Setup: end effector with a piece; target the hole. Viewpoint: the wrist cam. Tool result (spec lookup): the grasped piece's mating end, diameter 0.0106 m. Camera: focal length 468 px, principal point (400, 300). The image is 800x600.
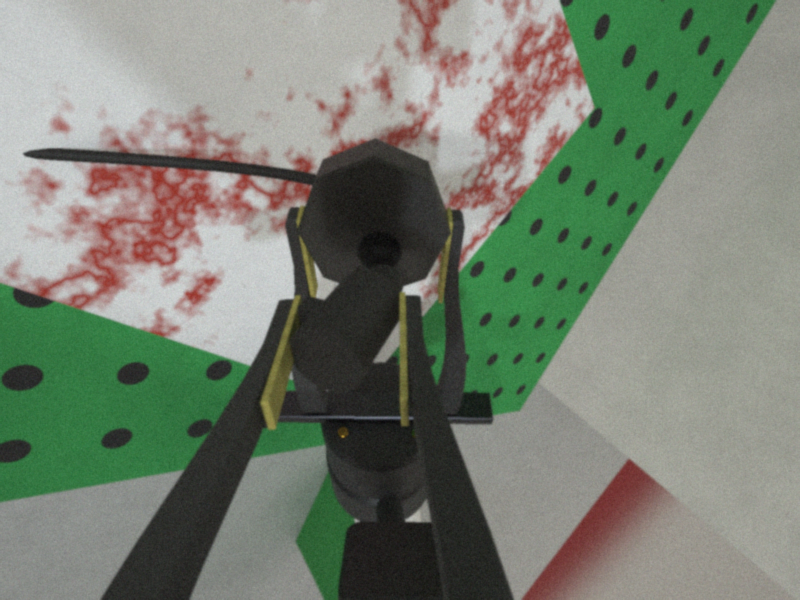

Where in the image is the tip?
(385, 280)

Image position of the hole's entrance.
(379, 251)

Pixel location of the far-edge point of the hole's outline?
(378, 270)

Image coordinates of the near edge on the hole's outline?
(380, 232)

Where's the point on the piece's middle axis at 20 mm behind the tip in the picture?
(353, 323)

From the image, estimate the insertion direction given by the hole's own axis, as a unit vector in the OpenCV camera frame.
[0.00, -0.56, 0.83]

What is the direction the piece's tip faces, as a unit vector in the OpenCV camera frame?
[0.36, -0.54, 0.76]

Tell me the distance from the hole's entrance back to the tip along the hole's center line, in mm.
9.5 mm

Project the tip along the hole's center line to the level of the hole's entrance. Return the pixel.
(386, 263)

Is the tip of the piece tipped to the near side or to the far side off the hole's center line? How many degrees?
Near side, 3 degrees

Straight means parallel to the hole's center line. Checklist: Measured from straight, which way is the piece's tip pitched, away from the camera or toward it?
The tip is pitched 3° toward the camera.

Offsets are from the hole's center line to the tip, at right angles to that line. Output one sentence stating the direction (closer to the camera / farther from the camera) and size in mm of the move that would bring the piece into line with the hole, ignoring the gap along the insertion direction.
Move it 3.6 mm closer to the camera.

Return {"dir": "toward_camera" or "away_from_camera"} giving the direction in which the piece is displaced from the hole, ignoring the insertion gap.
{"dir": "away_from_camera"}

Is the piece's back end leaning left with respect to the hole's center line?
Yes
